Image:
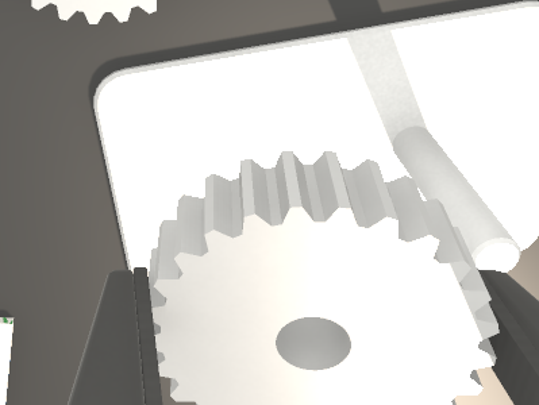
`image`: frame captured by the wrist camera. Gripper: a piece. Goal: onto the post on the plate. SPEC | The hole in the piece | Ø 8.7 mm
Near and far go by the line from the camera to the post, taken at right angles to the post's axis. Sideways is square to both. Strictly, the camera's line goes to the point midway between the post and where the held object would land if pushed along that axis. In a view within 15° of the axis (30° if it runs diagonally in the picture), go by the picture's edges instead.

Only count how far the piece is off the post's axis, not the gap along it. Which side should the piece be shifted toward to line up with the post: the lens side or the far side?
the far side
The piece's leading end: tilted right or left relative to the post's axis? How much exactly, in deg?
Right, 7.5°
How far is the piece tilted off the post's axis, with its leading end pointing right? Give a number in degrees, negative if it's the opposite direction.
7.5
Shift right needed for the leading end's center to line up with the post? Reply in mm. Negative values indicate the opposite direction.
24.9
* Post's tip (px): [497, 259]
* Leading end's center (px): [303, 278]
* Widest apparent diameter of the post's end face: 45 px
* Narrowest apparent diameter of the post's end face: 31 px
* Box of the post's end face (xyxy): [475, 243, 518, 275]
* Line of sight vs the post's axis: 49.0°
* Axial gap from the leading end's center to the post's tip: 13.5 mm
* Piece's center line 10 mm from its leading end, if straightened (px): [325, 337]
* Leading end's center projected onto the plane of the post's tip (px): [278, 214]
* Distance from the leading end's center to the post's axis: 35.9 mm
